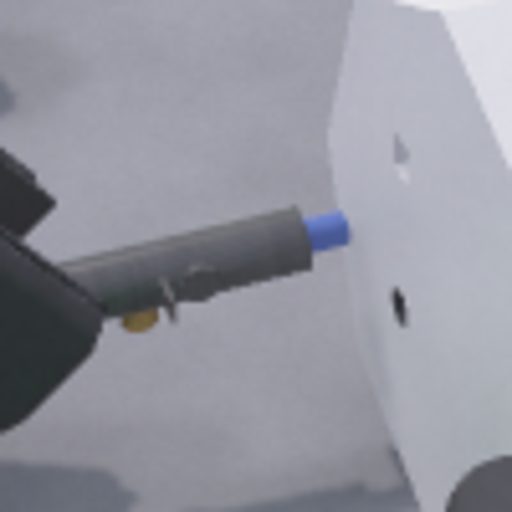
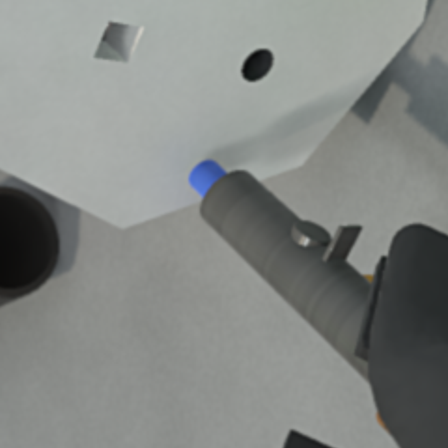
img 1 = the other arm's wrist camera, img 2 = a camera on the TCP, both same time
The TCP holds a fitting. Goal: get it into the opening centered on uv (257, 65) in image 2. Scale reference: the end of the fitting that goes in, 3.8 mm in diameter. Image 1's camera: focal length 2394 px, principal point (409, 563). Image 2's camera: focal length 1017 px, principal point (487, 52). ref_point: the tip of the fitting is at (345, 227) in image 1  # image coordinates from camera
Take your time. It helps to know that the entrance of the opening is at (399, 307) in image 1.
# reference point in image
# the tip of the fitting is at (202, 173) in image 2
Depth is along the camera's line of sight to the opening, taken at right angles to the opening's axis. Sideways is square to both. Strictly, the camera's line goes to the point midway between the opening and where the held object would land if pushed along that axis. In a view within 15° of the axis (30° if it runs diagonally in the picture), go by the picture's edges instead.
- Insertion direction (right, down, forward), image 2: [-0.69, -0.46, 0.56]
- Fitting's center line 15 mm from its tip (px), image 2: (284, 250)
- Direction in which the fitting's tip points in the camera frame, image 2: [-0.71, -0.48, 0.52]
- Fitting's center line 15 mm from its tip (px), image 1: (210, 260)
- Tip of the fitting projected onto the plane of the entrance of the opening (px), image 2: (198, 168)
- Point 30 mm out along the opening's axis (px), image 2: (436, 212)
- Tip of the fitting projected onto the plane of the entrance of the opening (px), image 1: (353, 225)
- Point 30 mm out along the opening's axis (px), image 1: (119, 370)
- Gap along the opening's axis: 1.0 mm
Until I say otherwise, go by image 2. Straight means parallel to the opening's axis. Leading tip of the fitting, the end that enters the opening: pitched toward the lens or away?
Toward the lens
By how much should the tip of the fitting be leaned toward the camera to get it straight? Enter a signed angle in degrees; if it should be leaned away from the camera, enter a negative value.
-3°
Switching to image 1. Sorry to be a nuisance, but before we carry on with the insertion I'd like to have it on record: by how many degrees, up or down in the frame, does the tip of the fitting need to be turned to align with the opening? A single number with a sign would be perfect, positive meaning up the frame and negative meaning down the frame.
-2°
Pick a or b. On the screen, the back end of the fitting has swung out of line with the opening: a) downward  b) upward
a
